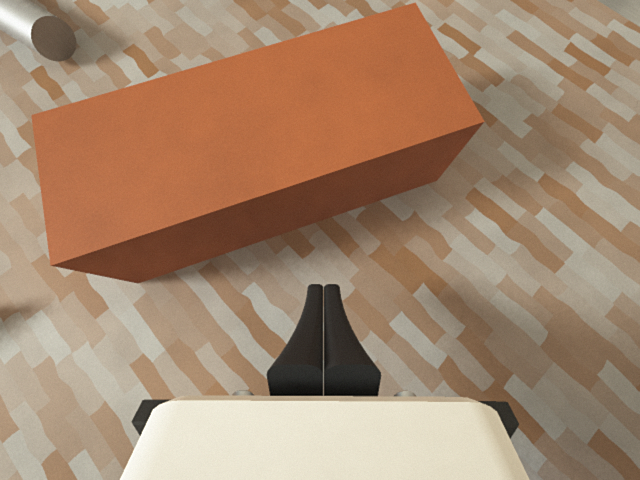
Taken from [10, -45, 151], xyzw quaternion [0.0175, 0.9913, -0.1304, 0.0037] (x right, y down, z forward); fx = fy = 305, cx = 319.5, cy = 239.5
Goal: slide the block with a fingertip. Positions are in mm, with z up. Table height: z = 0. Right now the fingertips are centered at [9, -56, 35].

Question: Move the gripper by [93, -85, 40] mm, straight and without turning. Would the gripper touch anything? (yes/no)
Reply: yes

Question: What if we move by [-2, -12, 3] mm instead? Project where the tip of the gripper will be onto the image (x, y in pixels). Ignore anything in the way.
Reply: [327, 258]

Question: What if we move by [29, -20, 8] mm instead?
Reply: [242, 238]

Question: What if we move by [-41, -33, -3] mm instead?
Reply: [419, 208]
